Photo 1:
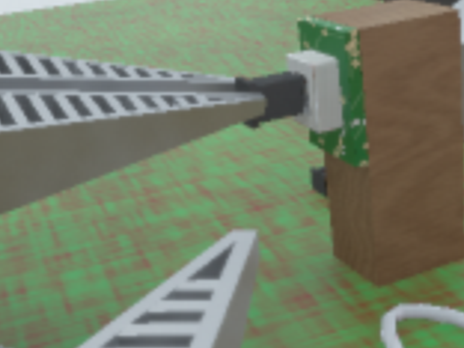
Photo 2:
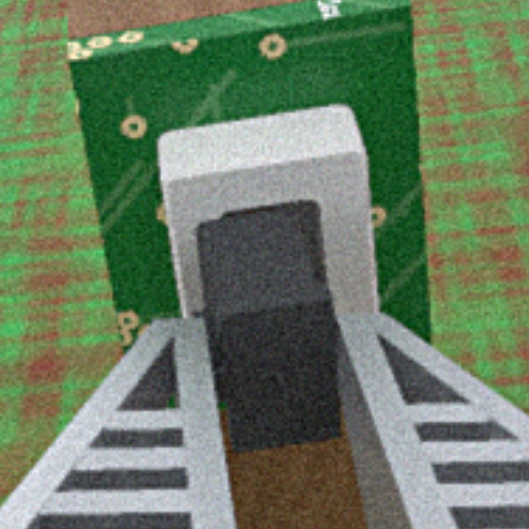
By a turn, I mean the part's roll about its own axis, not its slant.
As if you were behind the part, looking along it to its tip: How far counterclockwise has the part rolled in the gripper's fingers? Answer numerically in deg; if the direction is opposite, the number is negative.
5.5
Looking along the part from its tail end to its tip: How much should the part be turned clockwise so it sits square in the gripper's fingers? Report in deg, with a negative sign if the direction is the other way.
5.5
